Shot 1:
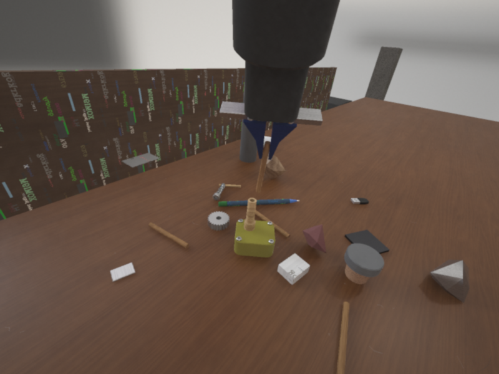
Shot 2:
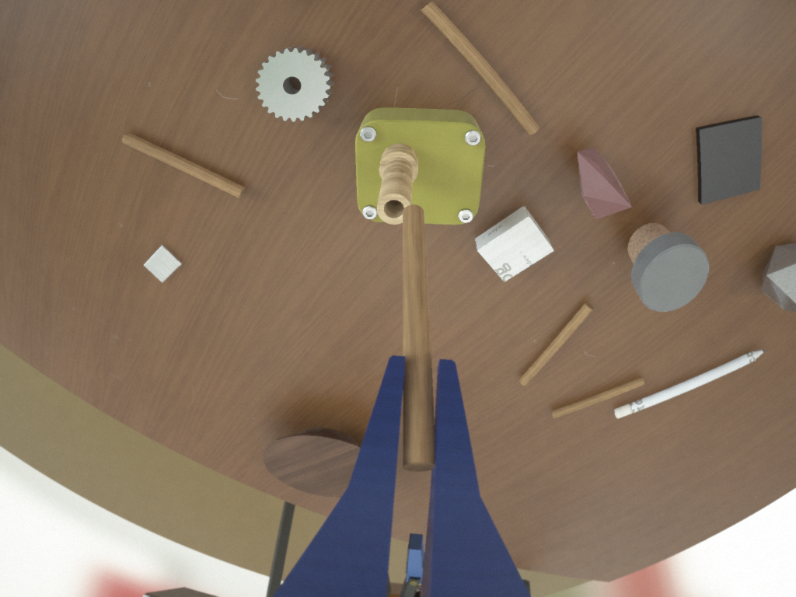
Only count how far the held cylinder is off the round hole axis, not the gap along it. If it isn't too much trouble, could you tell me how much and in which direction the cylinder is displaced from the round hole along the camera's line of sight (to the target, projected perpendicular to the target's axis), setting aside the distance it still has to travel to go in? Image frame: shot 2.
5 mm toward the camera
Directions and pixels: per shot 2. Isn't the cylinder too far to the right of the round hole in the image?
Yes
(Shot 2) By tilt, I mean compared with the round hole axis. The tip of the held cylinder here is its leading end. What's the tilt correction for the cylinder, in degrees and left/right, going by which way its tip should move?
3° right
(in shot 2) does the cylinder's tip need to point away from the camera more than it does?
yes
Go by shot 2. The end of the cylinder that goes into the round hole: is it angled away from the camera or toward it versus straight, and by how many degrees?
Toward the camera, 13°
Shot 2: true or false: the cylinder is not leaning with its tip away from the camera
true
